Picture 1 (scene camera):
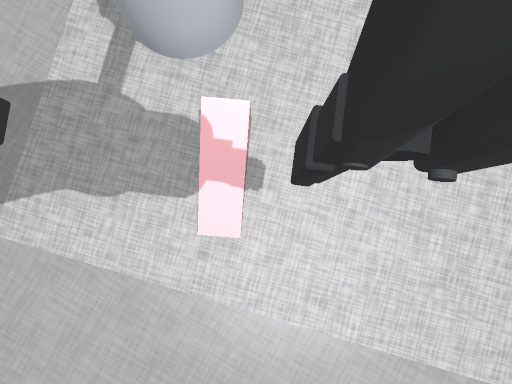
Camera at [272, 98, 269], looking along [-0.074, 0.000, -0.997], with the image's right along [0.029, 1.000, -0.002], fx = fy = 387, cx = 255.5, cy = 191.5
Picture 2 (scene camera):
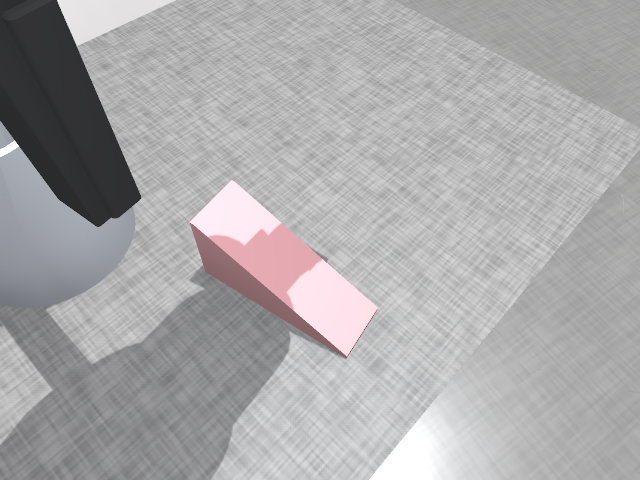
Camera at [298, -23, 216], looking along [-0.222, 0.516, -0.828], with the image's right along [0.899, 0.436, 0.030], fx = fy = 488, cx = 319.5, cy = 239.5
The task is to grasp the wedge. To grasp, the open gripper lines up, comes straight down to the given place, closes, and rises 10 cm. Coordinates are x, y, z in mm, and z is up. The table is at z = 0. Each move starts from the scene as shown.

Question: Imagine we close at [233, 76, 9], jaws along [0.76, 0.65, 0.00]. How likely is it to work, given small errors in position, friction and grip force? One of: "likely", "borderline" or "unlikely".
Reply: likely

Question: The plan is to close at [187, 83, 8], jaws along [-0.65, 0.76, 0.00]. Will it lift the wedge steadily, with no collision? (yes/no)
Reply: no
